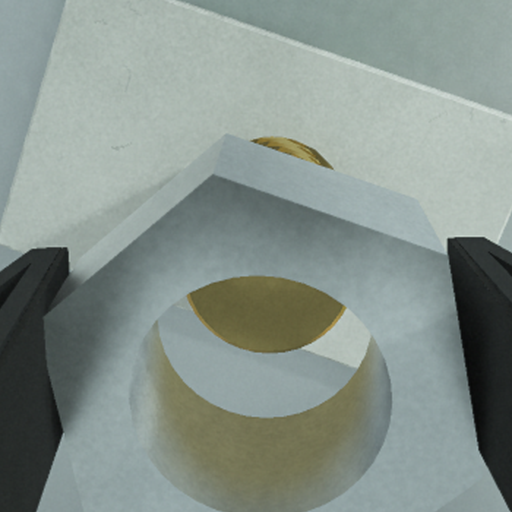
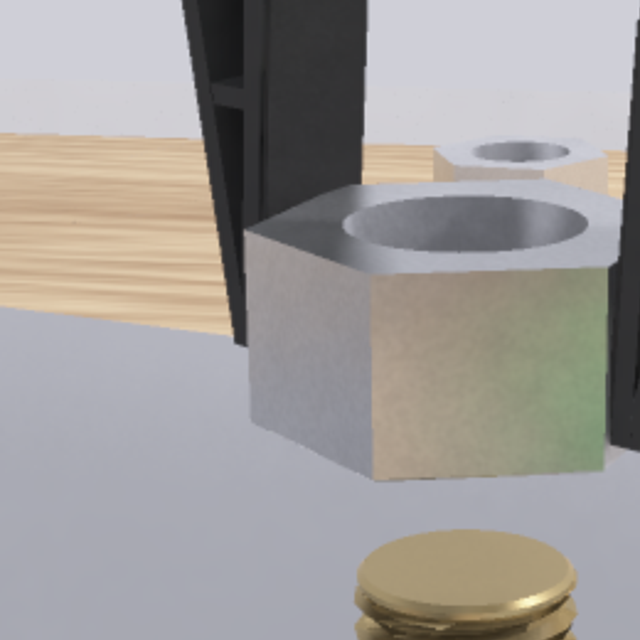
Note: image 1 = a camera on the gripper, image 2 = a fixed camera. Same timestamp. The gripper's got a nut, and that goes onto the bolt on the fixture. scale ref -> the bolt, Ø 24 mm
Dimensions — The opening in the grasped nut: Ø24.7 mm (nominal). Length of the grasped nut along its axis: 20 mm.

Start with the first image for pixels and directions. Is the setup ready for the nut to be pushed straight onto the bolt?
Yes. It's lined up and straight, so guide it straight on.
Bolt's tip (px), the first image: (267, 274)
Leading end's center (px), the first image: (263, 319)
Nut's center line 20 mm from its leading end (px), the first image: (259, 398)
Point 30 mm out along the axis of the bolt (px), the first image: (261, 371)
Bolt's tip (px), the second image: (465, 566)
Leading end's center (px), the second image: (465, 415)
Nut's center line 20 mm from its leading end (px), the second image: (465, 226)
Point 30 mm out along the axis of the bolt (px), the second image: (463, 290)
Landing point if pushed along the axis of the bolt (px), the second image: (466, 565)
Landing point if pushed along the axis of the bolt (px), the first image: (267, 272)

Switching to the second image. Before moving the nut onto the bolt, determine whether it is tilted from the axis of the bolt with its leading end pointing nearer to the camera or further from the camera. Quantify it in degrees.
0°

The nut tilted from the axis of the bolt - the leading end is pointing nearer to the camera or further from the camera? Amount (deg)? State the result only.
0°
